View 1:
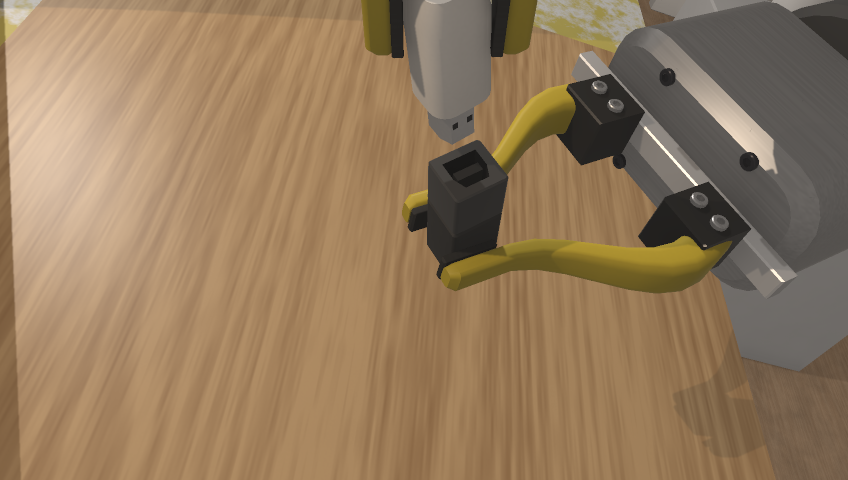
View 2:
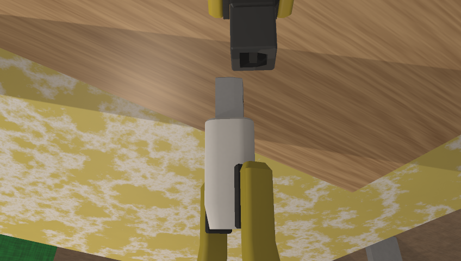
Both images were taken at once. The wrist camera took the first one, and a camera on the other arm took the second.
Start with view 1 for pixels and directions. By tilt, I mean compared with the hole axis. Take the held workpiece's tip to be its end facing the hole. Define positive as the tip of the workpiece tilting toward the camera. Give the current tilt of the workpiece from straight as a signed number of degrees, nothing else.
-3

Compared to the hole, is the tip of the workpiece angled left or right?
Right.

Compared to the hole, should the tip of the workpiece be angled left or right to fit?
Left.

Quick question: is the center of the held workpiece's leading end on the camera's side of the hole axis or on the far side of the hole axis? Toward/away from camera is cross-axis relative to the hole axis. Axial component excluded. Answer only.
Far side

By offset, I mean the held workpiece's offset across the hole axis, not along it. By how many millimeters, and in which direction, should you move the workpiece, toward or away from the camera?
5.6 mm toward the camera

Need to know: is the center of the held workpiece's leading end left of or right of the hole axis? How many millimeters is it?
Left, 3.8 mm
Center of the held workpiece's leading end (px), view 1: [453, 128]
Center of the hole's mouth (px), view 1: [468, 169]
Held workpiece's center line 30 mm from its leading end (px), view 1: [447, 22]
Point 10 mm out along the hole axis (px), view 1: [471, 139]
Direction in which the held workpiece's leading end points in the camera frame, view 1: [0.08, 0.48, 0.87]
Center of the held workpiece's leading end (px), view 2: [229, 81]
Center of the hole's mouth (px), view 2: [253, 60]
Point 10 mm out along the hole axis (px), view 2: [254, 92]
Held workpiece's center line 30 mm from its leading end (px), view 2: [230, 190]
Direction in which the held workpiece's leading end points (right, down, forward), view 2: [-0.01, -0.97, 0.23]
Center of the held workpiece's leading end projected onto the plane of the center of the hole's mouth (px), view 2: [229, 60]
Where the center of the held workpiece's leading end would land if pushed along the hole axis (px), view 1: [452, 147]

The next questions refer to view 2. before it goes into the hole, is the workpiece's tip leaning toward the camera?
yes
